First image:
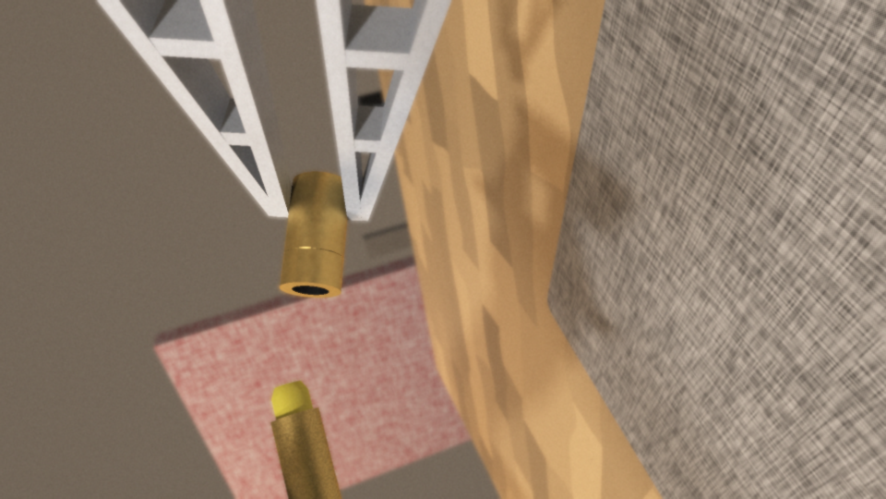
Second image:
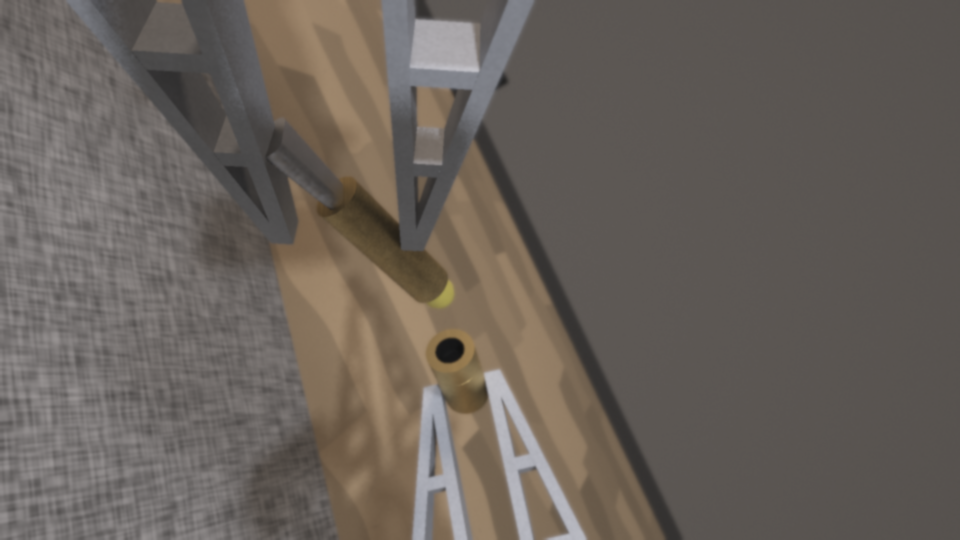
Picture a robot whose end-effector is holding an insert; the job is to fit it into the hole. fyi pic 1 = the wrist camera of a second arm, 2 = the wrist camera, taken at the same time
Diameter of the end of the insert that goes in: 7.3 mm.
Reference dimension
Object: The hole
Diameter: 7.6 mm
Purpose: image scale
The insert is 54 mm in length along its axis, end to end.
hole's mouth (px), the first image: (310, 290)

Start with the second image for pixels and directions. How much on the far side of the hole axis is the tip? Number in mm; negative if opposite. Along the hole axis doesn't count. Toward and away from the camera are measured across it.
1.7

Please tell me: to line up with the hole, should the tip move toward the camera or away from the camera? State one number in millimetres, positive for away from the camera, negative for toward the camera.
-1.7
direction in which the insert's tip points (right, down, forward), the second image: [0.50, 0.53, 0.69]
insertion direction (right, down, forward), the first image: [0.03, -0.95, 0.33]

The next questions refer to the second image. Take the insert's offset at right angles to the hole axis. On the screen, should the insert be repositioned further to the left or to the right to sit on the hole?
It should be repositioned further to the left.

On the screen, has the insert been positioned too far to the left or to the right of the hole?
It has been positioned too far to the right.
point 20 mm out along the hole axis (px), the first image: (299, 391)
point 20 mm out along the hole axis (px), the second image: (431, 305)
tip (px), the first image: (287, 384)
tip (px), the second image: (444, 298)

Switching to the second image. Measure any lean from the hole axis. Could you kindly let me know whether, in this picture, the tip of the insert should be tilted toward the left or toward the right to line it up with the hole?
The tip should be tilted toward the left.
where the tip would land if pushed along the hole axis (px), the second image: (459, 340)
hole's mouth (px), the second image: (449, 350)
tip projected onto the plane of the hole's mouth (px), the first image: (298, 292)
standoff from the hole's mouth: 18.7 mm
